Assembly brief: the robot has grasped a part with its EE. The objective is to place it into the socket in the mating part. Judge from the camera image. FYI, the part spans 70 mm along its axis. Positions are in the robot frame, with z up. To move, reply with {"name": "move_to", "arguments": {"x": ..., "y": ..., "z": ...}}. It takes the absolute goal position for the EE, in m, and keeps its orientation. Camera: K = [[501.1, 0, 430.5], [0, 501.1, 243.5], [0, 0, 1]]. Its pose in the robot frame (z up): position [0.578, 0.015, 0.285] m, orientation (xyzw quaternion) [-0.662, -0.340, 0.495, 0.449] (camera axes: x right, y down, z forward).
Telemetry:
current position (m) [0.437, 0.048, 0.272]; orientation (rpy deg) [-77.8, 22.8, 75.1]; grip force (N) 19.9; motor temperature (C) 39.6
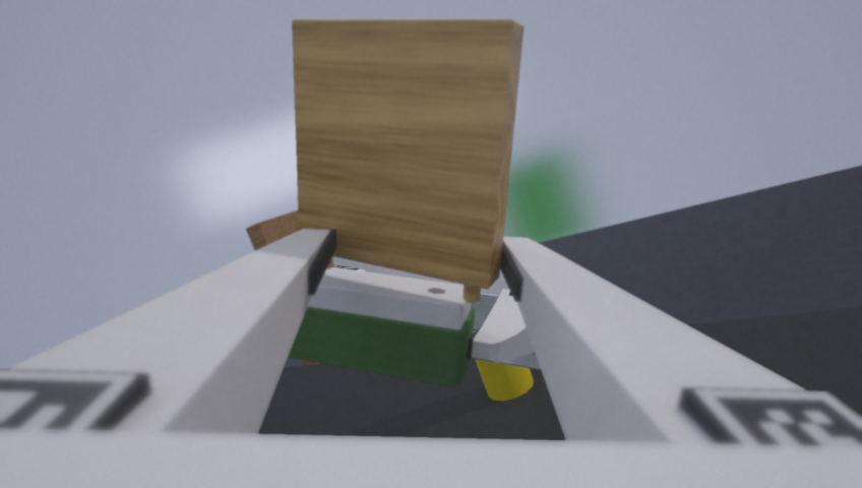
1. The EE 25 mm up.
{"name": "move_to", "arguments": {"x": 0.437, "y": 0.048, "z": 0.297}}
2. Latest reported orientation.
[-77.8, 22.8, 75.1]
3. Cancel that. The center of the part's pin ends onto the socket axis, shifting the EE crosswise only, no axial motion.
{"name": "move_to", "arguments": {"x": 0.428, "y": 0.041, "z": 0.277}}
